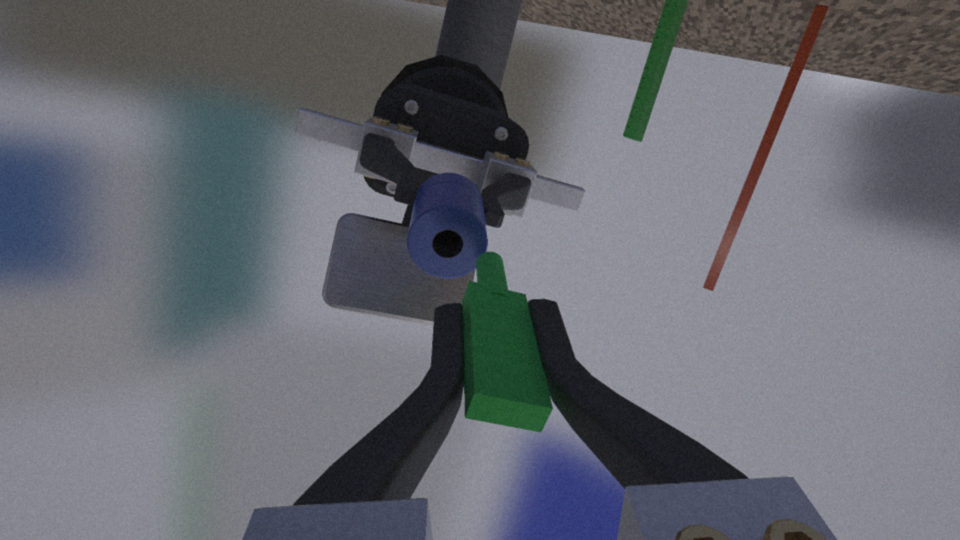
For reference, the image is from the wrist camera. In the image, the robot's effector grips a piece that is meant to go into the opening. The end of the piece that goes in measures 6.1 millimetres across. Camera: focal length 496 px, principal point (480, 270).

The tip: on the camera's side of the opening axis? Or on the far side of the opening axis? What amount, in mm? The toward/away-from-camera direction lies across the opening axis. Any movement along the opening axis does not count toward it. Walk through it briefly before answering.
Tip at (489, 263), opening at (447, 244)
Gap along the axis ≈ 1.9 mm
Pushed straight in, it lands at (489, 259)
Its miss has a component of 17.1 px away from the camera
Scale that way ≈ 4.0 px/mm
Offset = 17.1 / 4.0 = 4.3 mm
Answer: 4.3 mm to the far side
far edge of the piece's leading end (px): (489, 275)
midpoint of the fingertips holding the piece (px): (495, 308)
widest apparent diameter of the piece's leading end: 27 px
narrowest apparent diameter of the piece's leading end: 24 px
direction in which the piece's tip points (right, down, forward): [-0.04, -0.48, 0.88]
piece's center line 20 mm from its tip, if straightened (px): (495, 313)
